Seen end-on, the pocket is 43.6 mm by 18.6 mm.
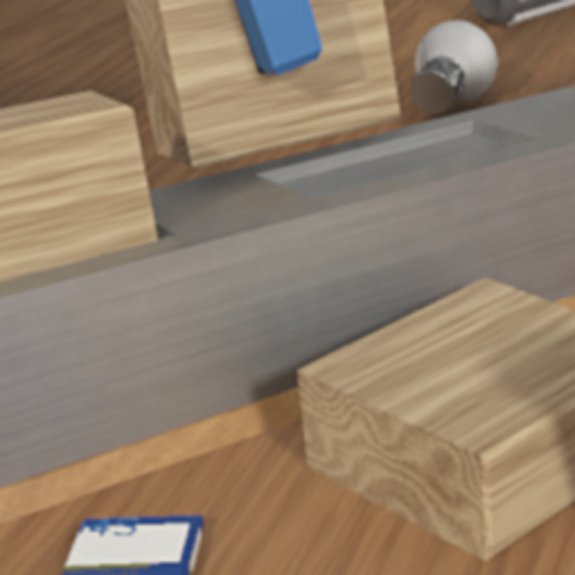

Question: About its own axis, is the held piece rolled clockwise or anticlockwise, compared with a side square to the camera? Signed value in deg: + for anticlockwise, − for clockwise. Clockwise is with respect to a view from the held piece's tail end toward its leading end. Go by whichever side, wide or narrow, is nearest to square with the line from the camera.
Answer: 23

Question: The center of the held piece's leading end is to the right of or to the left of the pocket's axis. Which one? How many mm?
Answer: 21.4 mm left

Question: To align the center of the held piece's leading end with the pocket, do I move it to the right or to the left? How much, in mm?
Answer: 21.4 mm right

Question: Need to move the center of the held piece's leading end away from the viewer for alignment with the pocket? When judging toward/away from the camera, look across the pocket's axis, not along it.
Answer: no

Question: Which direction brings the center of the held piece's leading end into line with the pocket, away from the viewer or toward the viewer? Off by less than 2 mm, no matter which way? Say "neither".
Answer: toward

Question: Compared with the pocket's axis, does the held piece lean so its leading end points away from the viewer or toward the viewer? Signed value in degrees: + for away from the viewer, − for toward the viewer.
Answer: -4

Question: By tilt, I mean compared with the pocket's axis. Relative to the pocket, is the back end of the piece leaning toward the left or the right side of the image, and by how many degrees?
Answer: Toward the left side, 2 degrees

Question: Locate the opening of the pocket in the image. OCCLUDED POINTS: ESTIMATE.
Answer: [399, 156]

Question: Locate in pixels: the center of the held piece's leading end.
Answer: [281, 138]

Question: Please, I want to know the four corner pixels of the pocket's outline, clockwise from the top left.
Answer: [270, 174], [470, 123], [525, 139], [317, 193]

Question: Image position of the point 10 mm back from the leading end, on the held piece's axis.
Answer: [271, 86]

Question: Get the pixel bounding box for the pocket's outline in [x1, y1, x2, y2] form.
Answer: [270, 123, 525, 193]

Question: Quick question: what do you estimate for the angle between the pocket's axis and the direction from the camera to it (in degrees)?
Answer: 75

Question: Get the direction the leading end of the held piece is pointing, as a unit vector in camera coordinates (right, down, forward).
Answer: [0.12, 0.94, 0.33]

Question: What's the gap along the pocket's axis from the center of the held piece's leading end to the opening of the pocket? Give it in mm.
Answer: 2.7 mm

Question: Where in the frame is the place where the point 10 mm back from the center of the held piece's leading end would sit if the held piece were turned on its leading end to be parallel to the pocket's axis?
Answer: [273, 86]

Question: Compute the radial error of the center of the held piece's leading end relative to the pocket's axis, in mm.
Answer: 25.2
